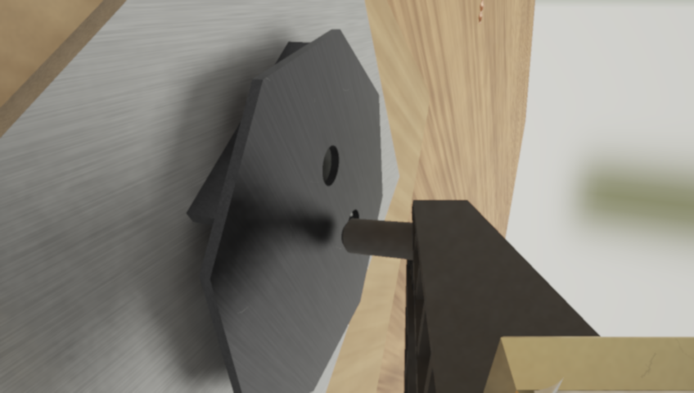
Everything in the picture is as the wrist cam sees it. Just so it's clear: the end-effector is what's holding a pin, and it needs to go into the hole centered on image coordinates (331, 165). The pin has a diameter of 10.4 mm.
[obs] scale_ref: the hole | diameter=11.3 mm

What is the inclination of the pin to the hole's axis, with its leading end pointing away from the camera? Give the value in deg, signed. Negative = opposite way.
11
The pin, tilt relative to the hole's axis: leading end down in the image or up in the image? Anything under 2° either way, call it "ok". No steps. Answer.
Down
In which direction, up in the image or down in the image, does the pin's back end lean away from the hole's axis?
Up
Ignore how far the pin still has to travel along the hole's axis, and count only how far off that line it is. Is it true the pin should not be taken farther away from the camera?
Yes
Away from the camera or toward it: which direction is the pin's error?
Away from the camera.
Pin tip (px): [347, 235]
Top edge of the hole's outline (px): [334, 145]
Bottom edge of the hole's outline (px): [327, 186]
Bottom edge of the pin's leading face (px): [346, 246]
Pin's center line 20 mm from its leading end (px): [408, 240]
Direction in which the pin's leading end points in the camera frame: [-0.84, -0.03, 0.53]
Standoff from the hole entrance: 2.5 mm
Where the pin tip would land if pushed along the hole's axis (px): [339, 233]
